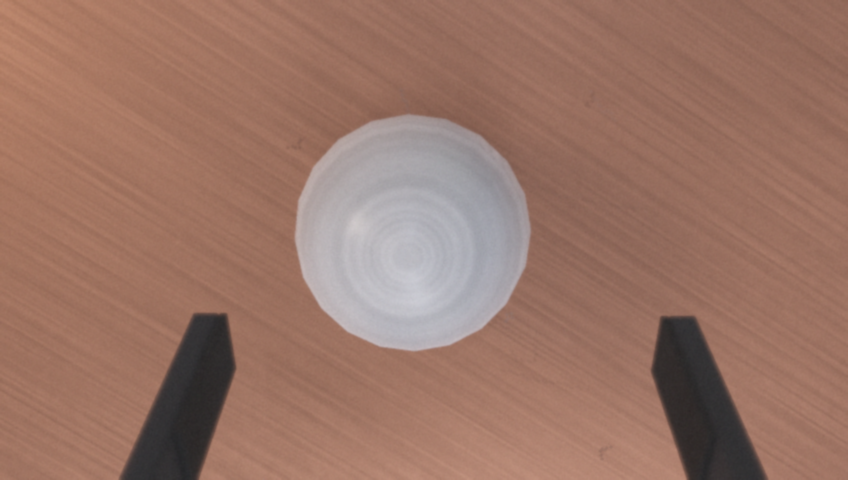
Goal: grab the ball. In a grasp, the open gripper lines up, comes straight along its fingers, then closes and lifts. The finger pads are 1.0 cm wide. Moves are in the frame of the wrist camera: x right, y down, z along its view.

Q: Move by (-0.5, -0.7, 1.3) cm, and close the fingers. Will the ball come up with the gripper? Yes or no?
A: No

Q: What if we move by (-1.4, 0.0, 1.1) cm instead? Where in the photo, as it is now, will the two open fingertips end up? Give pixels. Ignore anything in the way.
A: (162, 332) and (547, 334)
